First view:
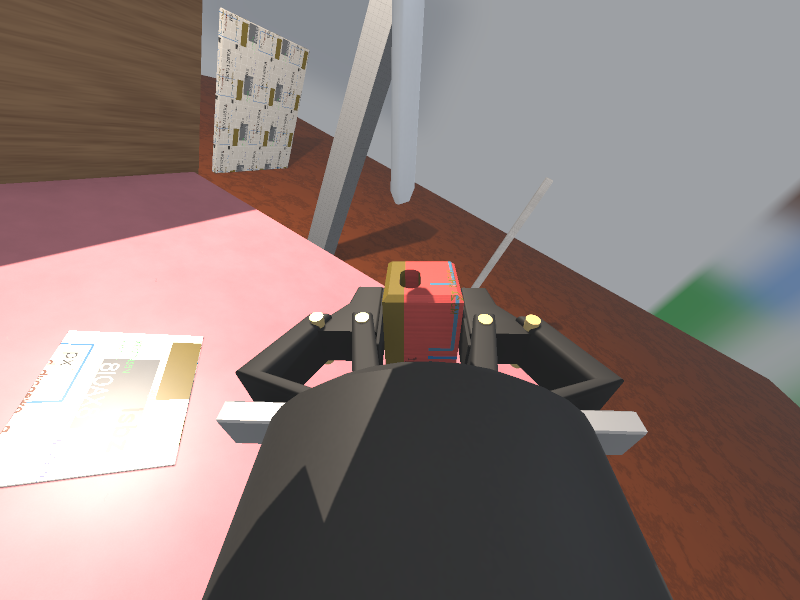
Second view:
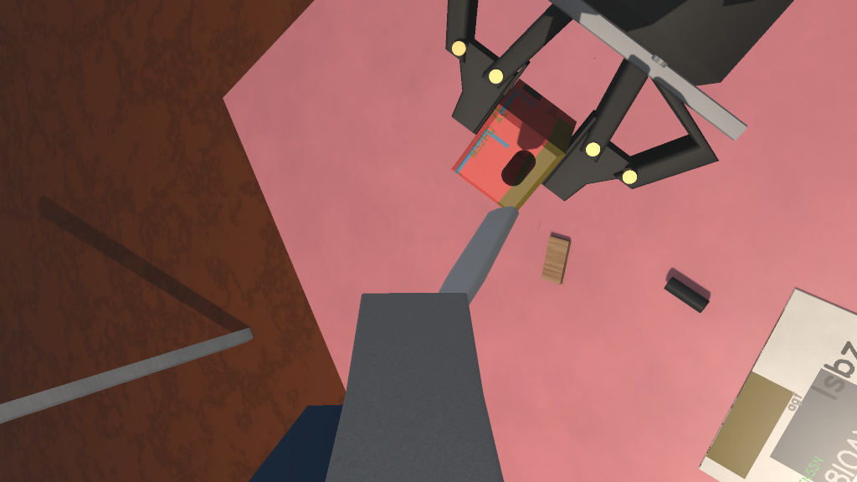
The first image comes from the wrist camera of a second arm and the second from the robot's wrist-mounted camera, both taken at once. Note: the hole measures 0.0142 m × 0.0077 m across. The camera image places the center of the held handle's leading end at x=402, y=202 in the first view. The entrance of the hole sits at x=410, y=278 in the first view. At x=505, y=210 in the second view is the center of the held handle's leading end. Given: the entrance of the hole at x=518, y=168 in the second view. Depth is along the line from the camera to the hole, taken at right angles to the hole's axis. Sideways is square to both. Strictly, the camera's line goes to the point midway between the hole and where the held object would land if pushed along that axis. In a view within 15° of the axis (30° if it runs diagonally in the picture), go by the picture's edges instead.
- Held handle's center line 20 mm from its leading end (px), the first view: x=404, y=131
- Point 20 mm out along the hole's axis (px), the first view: x=410, y=225
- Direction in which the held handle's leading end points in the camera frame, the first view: [-0.03, 0.80, 0.60]
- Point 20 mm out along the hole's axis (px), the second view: x=507, y=190
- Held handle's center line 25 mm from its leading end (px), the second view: x=487, y=240
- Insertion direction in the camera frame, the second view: [0.29, -0.43, 0.85]
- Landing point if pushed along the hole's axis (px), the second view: x=520, y=178
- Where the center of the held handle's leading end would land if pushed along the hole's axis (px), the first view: x=402, y=275

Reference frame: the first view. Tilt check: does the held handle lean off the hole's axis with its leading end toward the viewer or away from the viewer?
Away

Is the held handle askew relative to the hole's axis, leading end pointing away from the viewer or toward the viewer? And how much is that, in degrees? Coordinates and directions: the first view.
3 degrees away

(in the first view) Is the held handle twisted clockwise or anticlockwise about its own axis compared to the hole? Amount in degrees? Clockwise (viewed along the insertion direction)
42 degrees clockwise

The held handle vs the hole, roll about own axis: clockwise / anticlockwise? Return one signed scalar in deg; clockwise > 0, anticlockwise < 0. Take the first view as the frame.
42

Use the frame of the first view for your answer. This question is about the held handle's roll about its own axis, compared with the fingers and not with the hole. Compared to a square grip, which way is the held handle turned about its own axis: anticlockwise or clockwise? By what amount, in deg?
16 degrees anticlockwise

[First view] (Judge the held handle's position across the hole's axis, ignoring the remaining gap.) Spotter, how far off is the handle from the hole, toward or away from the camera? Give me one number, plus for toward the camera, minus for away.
-2.6 mm

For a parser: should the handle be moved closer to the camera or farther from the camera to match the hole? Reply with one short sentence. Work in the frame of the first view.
It should be moved closer to the camera.

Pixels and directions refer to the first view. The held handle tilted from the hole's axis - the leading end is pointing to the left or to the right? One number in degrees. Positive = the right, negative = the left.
-2

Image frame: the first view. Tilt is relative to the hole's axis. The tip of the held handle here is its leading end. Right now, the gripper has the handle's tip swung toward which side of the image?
Left

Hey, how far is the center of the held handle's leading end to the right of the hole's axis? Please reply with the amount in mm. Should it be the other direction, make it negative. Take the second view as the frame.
2.2

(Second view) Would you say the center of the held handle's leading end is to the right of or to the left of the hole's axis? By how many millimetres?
2.2 mm right
